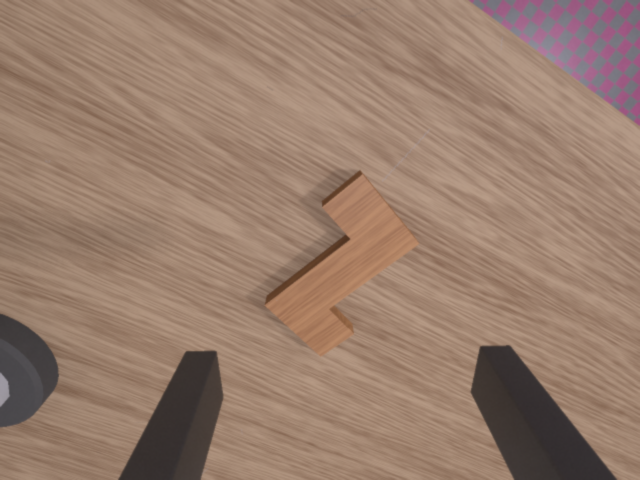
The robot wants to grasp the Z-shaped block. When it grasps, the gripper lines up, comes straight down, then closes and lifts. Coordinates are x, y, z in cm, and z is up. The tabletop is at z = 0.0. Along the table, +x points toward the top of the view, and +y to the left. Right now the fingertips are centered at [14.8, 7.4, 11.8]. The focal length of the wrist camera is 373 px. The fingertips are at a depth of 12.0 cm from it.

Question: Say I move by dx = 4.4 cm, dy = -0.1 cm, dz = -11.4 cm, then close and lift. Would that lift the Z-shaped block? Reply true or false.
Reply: false

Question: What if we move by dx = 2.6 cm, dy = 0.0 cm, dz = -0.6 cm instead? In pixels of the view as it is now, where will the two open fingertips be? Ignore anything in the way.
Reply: [215, 297] and [481, 292]
